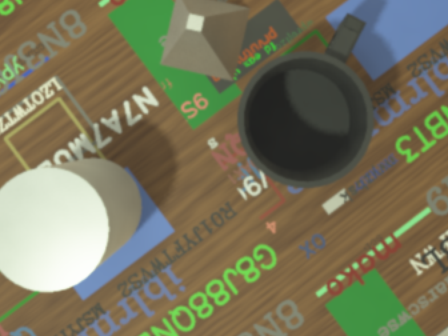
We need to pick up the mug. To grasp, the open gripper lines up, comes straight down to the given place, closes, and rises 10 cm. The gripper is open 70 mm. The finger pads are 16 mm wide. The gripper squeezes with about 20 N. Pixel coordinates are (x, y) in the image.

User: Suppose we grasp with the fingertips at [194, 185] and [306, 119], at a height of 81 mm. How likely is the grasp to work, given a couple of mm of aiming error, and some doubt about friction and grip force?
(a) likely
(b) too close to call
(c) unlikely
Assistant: a
